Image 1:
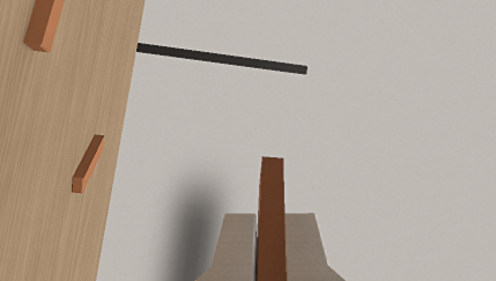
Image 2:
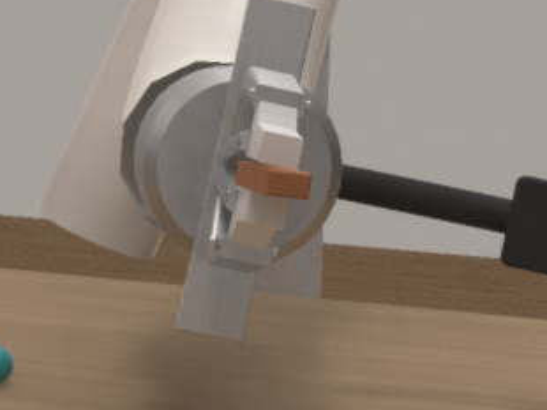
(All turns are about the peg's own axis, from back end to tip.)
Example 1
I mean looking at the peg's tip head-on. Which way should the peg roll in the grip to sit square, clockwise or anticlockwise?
Clockwise
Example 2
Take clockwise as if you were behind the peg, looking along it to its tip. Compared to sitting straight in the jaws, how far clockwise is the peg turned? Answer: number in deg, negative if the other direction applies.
6
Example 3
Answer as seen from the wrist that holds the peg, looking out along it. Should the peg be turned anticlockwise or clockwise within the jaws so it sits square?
Anticlockwise
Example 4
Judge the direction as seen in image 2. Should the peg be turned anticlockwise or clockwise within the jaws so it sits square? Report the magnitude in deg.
6 deg clockwise
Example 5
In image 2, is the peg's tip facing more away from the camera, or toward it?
Toward
